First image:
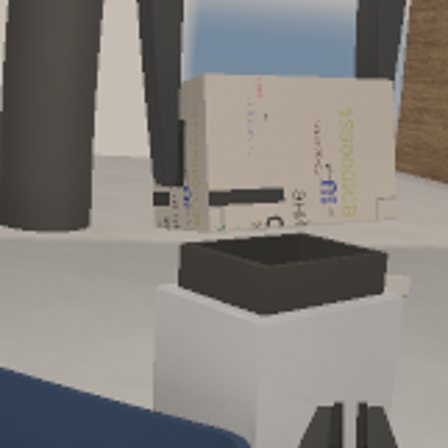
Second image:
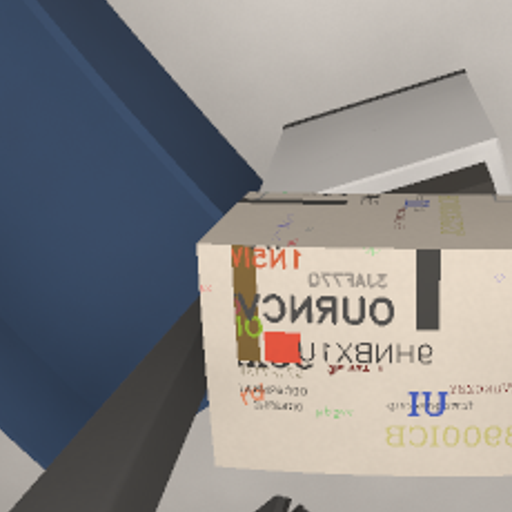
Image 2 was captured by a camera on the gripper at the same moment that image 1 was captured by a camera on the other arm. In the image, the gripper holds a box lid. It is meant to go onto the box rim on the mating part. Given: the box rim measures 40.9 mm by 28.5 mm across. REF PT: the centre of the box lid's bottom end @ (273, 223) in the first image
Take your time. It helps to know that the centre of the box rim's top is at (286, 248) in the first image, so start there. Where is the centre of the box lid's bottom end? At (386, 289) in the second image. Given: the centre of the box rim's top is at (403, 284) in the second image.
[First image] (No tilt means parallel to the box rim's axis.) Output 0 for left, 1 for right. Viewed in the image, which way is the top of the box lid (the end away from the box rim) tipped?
0
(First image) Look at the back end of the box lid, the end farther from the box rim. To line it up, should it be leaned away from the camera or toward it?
Toward it
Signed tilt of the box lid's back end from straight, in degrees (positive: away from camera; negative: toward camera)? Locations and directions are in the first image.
+6°
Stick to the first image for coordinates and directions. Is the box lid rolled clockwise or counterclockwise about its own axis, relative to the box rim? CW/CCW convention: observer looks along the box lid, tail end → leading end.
Clockwise
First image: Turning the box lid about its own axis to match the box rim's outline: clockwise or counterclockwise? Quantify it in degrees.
Counterclockwise, 17°
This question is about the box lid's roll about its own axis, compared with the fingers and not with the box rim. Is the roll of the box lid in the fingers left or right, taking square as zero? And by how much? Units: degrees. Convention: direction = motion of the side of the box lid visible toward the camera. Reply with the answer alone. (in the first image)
0°
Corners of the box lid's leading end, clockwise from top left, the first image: (154, 227), (321, 216), (397, 219), (210, 233)
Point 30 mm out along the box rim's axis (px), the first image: (298, 119)
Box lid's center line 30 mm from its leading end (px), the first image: (268, 94)
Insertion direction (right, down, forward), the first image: [-0.10, 0.99, 0.14]
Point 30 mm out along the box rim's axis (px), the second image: (410, 379)
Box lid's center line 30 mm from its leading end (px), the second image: (375, 362)
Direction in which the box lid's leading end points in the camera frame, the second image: [0.03, -0.12, 0.99]
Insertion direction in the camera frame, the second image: [-0.03, -0.26, 0.96]
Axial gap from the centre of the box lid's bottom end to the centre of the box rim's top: 5 mm
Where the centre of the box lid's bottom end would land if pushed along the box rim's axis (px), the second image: (386, 275)
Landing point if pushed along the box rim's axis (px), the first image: (271, 246)
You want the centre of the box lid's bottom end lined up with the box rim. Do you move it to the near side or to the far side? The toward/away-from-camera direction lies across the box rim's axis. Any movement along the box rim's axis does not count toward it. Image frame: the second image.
Far side
